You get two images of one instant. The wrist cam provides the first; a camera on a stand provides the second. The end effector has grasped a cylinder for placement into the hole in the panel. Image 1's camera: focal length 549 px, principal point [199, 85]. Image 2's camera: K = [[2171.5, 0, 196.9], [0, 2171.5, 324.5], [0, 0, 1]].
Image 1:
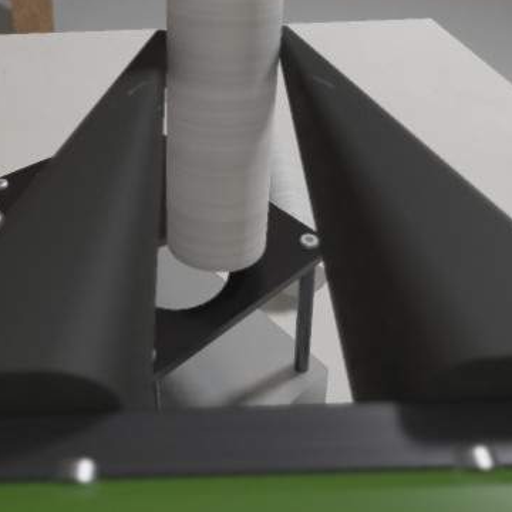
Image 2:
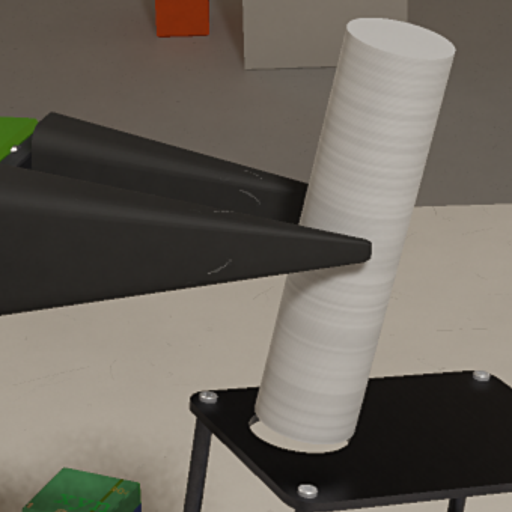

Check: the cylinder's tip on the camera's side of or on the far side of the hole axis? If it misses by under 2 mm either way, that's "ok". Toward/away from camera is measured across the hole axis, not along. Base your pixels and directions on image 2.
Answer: camera's side
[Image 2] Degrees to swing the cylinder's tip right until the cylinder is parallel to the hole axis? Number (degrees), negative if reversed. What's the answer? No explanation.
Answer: 5
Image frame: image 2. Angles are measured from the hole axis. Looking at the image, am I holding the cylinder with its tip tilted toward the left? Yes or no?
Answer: Yes
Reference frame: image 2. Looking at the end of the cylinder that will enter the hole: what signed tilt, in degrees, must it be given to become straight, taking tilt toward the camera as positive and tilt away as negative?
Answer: 4°
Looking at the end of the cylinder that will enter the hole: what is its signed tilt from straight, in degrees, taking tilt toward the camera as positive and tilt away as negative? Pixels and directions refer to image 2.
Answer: -4°
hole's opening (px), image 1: [179, 269]
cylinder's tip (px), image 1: [215, 239]
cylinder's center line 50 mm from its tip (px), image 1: [222, 65]
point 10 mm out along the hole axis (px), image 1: [177, 241]
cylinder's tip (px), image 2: [305, 418]
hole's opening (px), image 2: [299, 430]
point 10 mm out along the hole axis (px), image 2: [305, 396]
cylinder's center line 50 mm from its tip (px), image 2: [348, 246]
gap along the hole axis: 8.3 mm
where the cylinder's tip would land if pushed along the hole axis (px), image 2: [300, 446]
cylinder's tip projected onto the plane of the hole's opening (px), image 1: [216, 263]
